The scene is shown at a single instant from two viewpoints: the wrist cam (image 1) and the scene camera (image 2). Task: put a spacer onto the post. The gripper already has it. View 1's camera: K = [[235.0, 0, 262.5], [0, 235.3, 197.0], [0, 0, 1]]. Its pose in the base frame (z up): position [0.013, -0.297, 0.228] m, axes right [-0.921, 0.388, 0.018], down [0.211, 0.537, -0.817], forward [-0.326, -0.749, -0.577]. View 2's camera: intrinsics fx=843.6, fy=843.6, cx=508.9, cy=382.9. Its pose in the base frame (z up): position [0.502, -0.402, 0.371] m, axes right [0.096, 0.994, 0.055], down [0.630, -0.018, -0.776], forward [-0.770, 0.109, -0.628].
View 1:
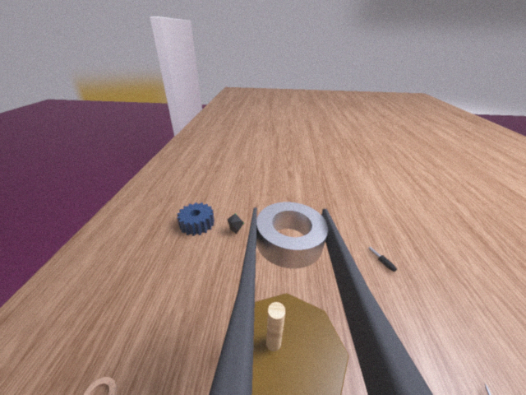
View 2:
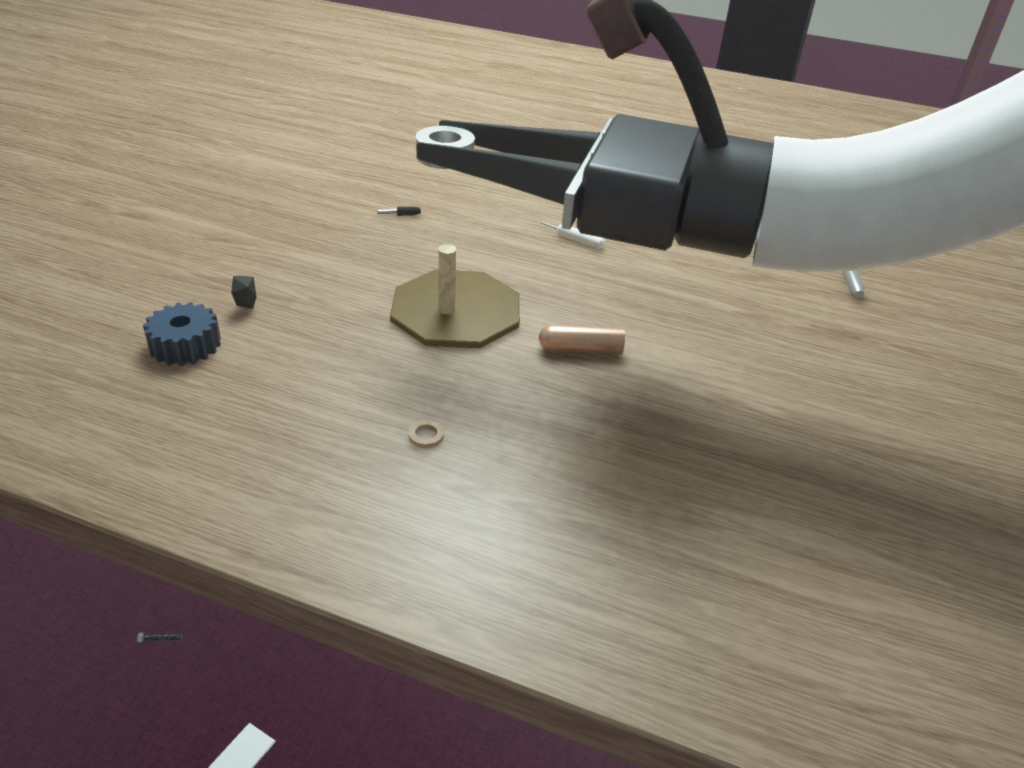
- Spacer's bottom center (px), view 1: [289, 241]
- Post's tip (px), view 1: [276, 310]
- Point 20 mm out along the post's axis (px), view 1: [278, 294]
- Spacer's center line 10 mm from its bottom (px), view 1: [291, 229]
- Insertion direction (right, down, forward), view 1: [-0.02, 0.82, 0.58]
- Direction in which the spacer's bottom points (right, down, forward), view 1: [-0.05, 0.82, 0.57]
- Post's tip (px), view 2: [447, 248]
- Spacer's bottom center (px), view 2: [444, 157]
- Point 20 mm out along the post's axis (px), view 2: [447, 224]
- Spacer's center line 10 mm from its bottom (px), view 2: [445, 143]
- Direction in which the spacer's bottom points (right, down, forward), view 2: [-0.06, 0.79, 0.60]
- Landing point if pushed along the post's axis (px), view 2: [444, 245]
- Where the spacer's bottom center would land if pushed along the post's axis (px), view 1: [281, 305]

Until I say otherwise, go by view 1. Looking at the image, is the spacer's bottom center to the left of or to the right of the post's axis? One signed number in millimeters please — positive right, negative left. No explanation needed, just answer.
3

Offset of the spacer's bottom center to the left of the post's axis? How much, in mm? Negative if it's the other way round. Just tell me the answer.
-3

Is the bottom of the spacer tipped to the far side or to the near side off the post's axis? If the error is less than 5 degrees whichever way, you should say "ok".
ok

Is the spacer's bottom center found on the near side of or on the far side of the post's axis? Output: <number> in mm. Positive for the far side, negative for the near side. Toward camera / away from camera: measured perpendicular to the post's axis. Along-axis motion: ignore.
4

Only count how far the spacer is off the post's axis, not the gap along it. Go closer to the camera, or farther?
Closer.

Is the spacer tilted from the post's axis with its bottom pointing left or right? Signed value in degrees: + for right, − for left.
-2
